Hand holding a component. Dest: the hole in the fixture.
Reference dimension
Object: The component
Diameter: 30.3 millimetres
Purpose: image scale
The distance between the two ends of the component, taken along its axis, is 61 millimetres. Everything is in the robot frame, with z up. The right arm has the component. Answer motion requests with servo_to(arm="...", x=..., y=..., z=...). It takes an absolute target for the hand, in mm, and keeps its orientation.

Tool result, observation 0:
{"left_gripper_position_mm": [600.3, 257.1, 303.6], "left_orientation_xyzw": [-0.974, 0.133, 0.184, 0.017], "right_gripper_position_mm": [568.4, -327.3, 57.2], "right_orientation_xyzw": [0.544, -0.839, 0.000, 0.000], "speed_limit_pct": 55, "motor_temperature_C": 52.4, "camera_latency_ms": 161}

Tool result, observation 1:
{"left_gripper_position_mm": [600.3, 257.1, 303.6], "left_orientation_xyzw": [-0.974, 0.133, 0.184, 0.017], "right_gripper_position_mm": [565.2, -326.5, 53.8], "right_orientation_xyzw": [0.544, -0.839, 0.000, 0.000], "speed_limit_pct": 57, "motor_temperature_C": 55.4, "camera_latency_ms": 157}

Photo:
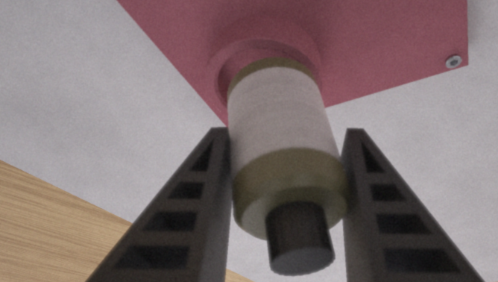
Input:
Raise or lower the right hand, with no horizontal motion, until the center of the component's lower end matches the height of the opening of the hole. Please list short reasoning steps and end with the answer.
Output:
Now at [565.2, -326.5, 53.8]
Move by [0.0, 0.0, -7.5]
x: 565.2 + 0.0 = 565.2
y: -326.5 + 0.0 = -326.5
z: 53.8 - 7.5 = 46.3
Answer: servo_to(arm="right", x=565.2, y=-326.5, z=46.3)
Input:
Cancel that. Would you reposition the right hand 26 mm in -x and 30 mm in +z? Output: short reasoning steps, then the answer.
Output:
Now at [565.2, -326.5, 53.8]
Move by [-26.0, 0.0, 30.0]
x: 565.2 - 26.0 = 539.2
y: -326.5 + 0.0 = -326.5
z: 53.8 + 30.0 = 83.8
Answer: servo_to(arm="right", x=539.2, y=-326.5, z=83.8)
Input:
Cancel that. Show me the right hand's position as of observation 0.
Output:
[568.4, -327.3, 57.2]
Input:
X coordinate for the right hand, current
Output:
565.2 mm
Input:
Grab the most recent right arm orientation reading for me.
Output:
[0.544, -0.839, 0.000, 0.000]
